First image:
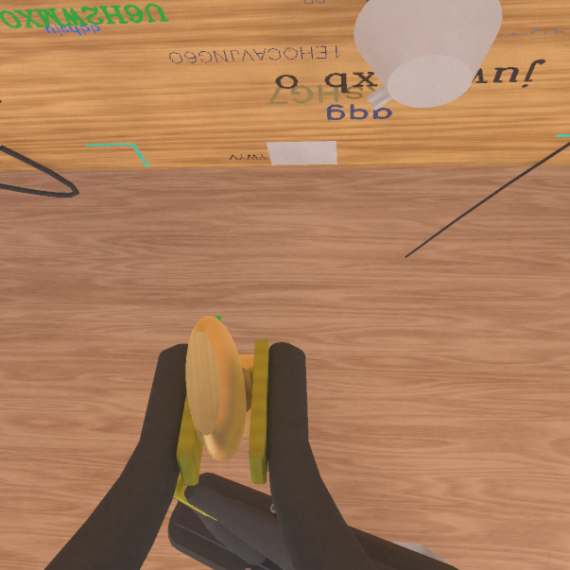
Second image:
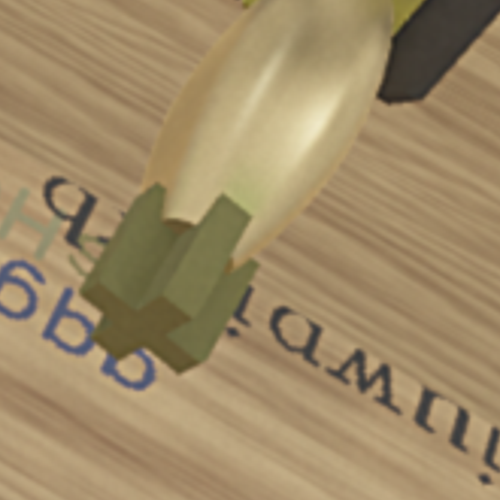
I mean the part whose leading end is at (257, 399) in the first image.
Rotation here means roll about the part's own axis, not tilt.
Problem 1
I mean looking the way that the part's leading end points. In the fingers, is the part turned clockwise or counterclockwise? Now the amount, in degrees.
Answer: 7 degrees counterclockwise
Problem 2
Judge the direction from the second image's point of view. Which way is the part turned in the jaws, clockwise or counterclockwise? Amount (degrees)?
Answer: 7 degrees clockwise
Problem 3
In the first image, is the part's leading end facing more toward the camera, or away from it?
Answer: away
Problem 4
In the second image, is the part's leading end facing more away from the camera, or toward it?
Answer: toward
